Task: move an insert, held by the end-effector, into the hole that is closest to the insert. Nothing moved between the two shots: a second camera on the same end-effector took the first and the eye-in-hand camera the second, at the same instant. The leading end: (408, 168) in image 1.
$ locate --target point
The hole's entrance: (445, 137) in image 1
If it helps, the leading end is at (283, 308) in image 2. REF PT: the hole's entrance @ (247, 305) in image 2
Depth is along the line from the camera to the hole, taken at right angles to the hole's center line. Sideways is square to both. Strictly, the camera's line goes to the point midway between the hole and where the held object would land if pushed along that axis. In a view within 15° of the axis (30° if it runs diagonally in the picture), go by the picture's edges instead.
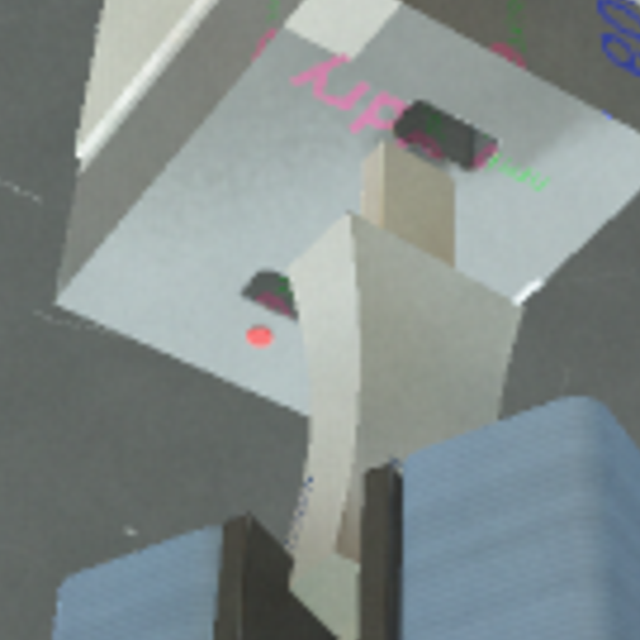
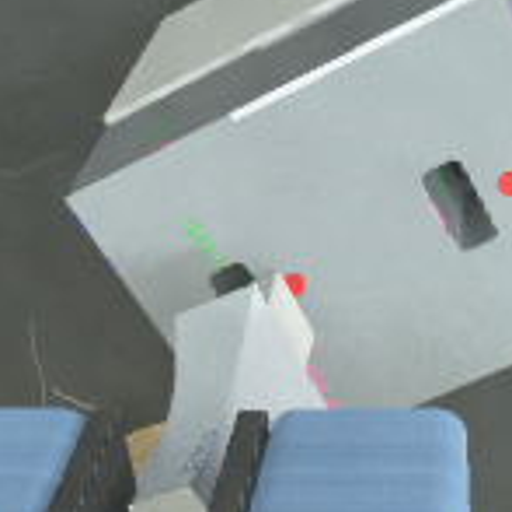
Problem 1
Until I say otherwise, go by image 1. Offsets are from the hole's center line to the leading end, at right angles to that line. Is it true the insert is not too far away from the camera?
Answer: No
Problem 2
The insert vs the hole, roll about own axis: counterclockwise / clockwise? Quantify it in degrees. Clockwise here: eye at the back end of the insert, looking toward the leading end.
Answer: 3° clockwise
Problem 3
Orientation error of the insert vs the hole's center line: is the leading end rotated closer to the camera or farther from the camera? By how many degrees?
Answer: 0°
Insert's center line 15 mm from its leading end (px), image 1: (406, 320)
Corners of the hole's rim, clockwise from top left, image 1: (417, 99), (503, 144), (473, 174), (388, 130)
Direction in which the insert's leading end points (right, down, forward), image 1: [0.00, -0.67, 0.74]
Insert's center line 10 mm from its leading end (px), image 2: (266, 366)
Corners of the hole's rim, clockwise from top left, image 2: (205, 278), (241, 260), (288, 332), (253, 348)
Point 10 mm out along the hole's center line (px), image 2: (229, 362)
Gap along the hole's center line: 1.2 mm
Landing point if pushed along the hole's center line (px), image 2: (285, 301)
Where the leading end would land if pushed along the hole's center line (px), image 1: (408, 157)
